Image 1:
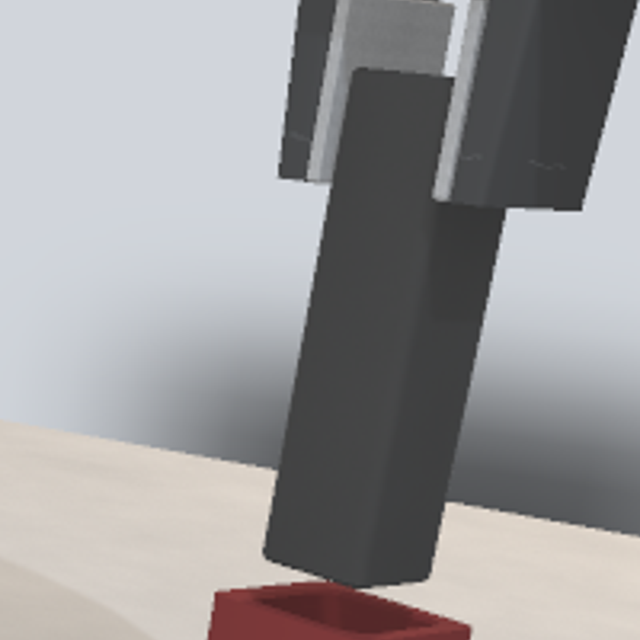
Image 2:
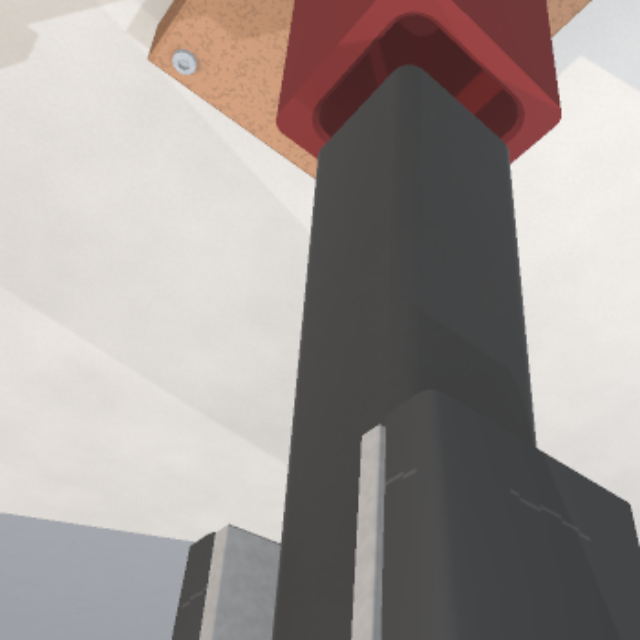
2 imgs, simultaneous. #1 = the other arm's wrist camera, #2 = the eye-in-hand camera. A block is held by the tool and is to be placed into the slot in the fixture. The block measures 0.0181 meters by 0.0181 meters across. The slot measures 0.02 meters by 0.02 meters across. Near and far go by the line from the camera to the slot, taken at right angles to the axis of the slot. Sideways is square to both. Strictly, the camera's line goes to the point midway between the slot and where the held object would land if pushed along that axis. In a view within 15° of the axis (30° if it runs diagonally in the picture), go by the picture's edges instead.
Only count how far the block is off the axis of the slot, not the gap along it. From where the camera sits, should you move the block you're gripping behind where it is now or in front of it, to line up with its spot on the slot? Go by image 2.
In front
